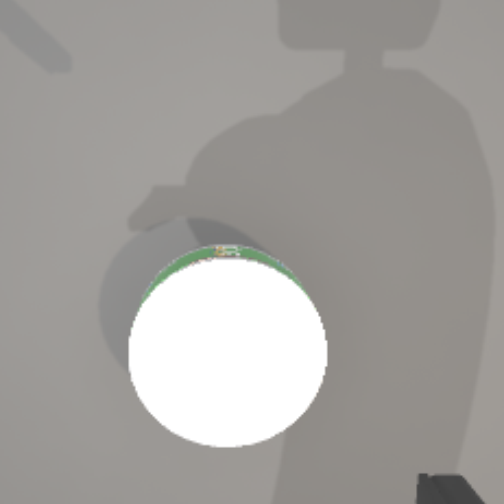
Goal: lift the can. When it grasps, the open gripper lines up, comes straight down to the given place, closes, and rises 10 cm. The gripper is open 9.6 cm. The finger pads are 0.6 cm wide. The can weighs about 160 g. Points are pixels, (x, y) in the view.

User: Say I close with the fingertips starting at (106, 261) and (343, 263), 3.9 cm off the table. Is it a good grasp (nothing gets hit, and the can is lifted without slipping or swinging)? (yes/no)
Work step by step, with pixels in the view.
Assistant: Way in: clear.
Between the pads: nothing. They close 0.4 cm short of it.
Answer: no
